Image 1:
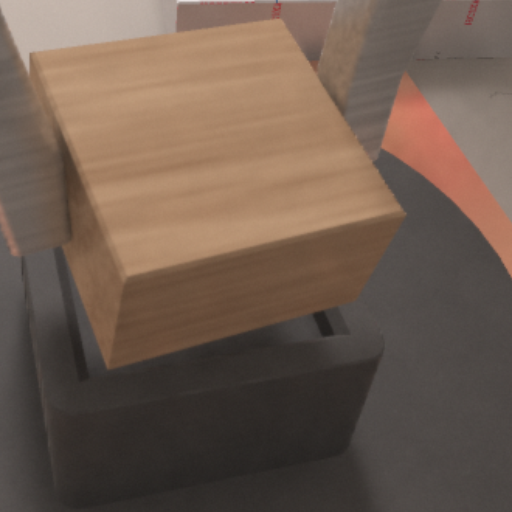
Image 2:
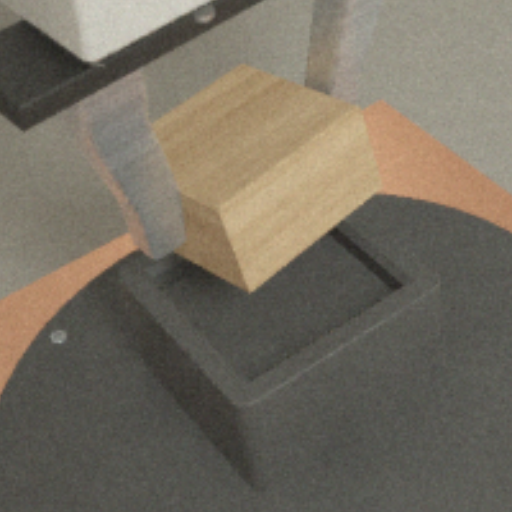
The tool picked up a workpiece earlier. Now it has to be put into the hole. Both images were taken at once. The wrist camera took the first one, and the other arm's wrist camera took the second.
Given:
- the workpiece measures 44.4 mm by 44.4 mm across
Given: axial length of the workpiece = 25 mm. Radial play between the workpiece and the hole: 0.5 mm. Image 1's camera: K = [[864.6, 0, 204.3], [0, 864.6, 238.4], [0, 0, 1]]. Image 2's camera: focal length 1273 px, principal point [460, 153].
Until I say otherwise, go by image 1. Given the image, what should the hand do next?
Tilt the workpiece's top 6.2° left and 7.1° to the far side, pivoting on its bottom. Twist it 8.5° clockwise, as seen from its top. Move the workpiece 7.8 mm to the far side. Then push it straight in.
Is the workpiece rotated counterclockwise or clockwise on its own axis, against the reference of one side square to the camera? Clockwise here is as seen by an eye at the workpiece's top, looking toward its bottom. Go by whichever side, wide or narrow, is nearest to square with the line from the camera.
counterclockwise
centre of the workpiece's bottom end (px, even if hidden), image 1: [187, 228]
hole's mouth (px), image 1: [186, 255]
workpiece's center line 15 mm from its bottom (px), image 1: [202, 173]
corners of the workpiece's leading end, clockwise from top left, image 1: [32, 159], [248, 120], [349, 300], [110, 367]
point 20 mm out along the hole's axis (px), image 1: [192, 179]
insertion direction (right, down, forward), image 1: [-0.07, 0.69, 0.72]
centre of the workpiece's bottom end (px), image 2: [260, 211]
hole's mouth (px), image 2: [276, 275]
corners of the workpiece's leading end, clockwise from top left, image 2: [142, 233], [268, 142], [379, 189], [251, 292]
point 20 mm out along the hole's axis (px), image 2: [266, 217]
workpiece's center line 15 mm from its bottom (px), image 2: [243, 164]
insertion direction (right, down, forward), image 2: [0.04, 0.77, 0.64]
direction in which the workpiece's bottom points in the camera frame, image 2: [0.19, 0.80, 0.57]
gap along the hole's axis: 15.4 mm
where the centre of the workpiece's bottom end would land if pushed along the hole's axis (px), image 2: [268, 255]
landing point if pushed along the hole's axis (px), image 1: [182, 286]
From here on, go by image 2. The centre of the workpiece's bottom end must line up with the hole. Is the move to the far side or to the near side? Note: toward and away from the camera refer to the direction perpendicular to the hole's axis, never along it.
near side
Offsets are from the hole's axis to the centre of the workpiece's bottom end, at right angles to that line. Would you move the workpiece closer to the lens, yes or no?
Yes
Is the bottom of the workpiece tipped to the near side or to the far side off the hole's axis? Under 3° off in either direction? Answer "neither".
near side
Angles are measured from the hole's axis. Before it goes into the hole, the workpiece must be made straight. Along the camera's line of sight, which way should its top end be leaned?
Toward the camera
